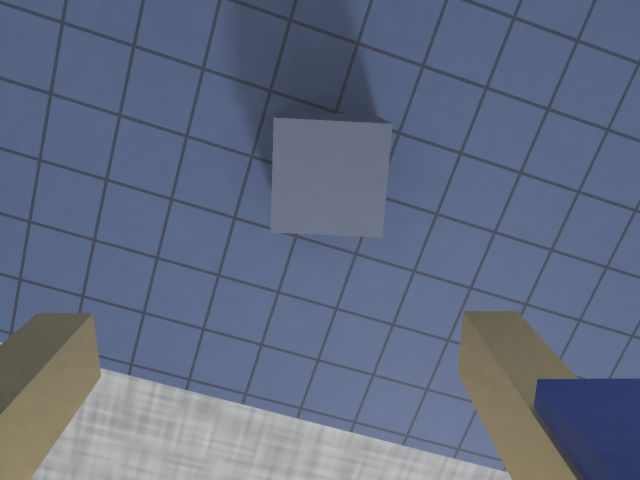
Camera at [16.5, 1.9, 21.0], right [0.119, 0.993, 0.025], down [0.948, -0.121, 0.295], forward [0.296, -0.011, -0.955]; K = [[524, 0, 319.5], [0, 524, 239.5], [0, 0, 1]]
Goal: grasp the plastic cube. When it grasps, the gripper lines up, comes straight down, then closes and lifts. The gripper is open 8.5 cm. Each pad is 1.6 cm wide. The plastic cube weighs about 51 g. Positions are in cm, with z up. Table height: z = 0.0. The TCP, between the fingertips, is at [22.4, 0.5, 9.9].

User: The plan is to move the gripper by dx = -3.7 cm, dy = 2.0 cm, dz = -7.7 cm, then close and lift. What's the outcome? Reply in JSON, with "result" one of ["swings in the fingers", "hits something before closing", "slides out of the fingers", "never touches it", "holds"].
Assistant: {"result": "holds"}

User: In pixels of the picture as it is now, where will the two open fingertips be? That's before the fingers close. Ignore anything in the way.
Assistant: [211, 137] and [450, 138]
